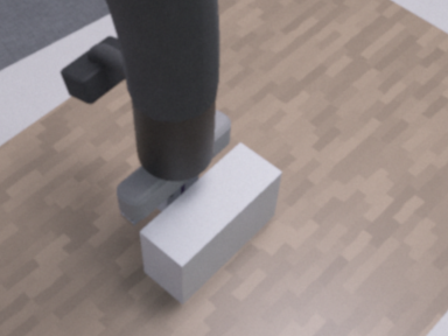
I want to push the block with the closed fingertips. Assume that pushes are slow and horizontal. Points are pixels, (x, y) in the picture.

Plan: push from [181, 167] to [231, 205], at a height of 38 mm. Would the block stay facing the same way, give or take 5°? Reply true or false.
false
